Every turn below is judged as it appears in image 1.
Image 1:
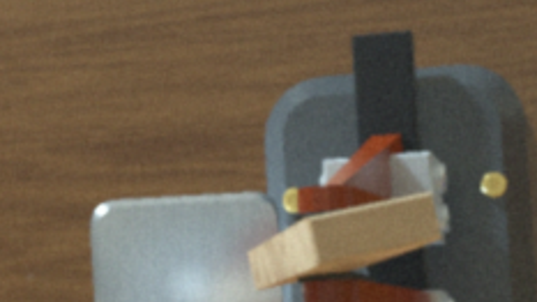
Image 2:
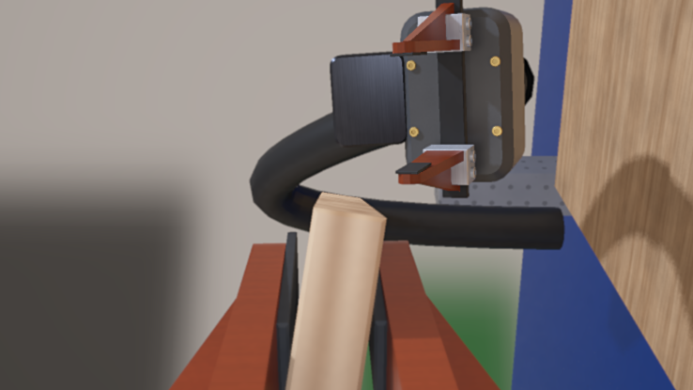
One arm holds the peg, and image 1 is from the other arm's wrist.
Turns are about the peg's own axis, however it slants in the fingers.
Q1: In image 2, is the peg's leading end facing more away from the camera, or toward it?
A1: away
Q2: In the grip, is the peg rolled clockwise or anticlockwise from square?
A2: anticlockwise
